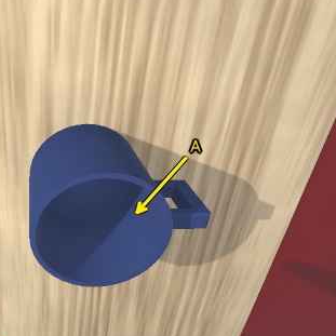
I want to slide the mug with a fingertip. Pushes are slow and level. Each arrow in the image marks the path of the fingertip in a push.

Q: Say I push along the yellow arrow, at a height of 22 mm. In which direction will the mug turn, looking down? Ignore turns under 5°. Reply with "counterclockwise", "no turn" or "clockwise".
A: clockwise
